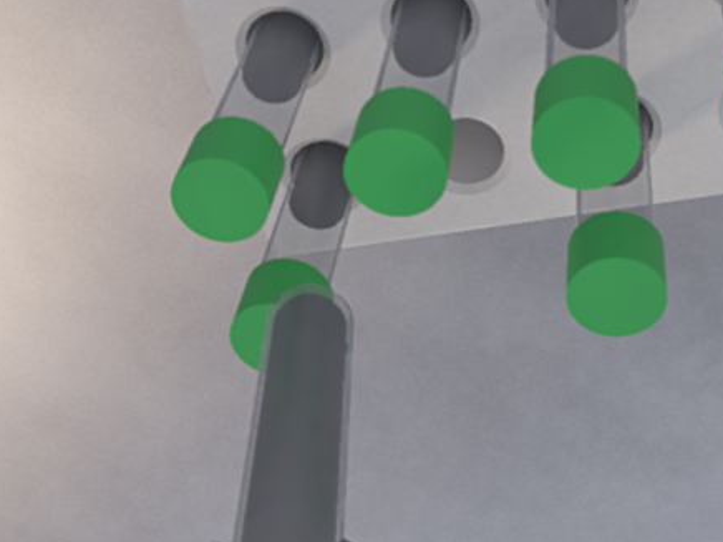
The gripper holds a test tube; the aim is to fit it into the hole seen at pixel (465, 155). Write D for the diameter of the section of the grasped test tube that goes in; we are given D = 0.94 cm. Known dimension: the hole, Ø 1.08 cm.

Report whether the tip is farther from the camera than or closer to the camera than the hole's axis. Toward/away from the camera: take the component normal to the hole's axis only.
closer
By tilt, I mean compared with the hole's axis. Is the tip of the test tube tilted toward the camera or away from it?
away
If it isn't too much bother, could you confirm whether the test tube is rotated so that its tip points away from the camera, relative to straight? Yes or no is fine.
Yes
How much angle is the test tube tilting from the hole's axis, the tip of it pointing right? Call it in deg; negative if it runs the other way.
-6
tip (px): [311, 317]
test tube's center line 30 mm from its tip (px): [292, 495]
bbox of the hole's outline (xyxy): [426, 121, 504, 188]
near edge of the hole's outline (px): [473, 122]
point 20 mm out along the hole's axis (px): [452, 238]
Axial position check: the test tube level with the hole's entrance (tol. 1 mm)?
no
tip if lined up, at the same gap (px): [432, 370]
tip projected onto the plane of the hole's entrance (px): [369, 110]
